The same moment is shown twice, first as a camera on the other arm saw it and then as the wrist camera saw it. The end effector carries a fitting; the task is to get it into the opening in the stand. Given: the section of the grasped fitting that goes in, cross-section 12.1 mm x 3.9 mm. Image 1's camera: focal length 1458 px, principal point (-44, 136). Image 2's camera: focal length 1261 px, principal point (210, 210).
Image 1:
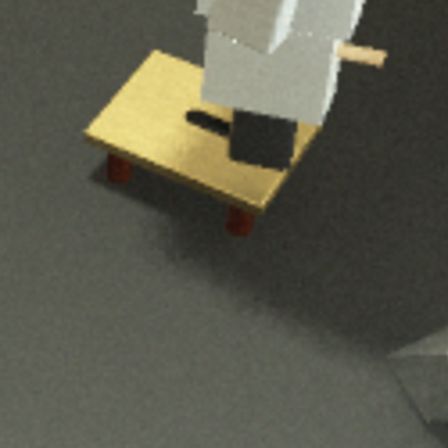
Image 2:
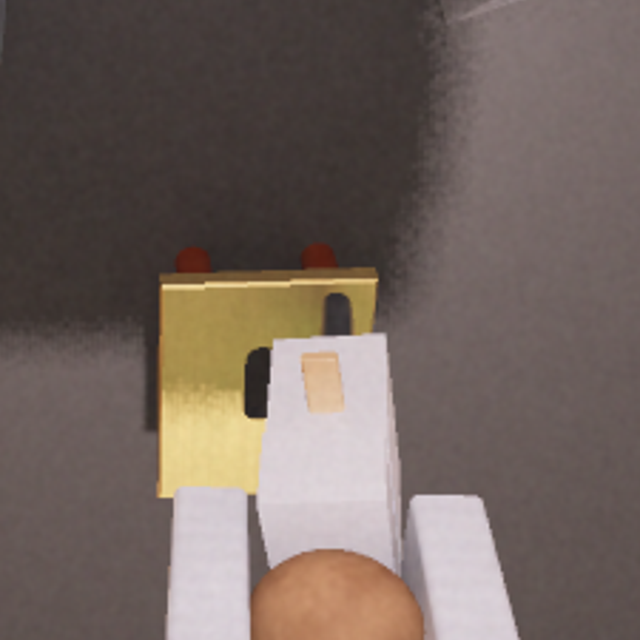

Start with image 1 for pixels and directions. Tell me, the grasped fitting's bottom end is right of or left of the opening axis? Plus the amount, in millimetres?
Right, 9.1 mm

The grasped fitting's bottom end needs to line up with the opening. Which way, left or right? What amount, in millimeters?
Left, 9.1 mm

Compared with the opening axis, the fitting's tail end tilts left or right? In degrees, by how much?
Left, 2°

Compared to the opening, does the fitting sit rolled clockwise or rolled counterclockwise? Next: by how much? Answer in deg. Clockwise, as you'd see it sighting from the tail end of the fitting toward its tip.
Counterclockwise, 11°

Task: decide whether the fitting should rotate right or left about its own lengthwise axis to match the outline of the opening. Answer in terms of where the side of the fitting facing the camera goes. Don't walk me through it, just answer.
Left

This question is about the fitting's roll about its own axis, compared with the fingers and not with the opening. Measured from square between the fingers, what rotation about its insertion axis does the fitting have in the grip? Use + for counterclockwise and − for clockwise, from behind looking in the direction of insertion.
11°

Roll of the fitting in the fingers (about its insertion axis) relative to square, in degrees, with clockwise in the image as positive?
-11°

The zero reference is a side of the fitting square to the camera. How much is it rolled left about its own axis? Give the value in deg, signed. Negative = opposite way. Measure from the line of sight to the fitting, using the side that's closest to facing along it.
9

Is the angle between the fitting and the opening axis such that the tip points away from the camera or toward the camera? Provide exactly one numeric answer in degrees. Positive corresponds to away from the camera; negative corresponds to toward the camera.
-12

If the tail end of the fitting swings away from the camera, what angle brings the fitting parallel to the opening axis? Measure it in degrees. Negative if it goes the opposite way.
-12

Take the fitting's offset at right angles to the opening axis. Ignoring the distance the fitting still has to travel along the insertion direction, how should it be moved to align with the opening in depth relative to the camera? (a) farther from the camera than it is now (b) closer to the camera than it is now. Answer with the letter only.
a

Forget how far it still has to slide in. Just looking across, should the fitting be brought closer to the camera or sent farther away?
farther away
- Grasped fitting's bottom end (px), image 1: (258, 161)
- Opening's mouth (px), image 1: (215, 125)
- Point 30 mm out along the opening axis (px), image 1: (232, 4)
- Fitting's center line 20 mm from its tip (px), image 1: (271, 67)
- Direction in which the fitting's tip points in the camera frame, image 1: [0.00, 0.85, 0.53]
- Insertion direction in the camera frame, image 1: [0.02, 0.72, 0.70]
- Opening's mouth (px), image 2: (260, 384)
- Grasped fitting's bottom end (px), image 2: (339, 326)
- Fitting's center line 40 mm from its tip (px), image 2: (334, 580)
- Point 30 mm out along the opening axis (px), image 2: (294, 545)
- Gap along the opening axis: 4.6 mm
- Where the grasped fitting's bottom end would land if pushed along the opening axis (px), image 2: (333, 305)
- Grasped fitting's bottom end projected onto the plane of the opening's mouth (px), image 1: (255, 178)
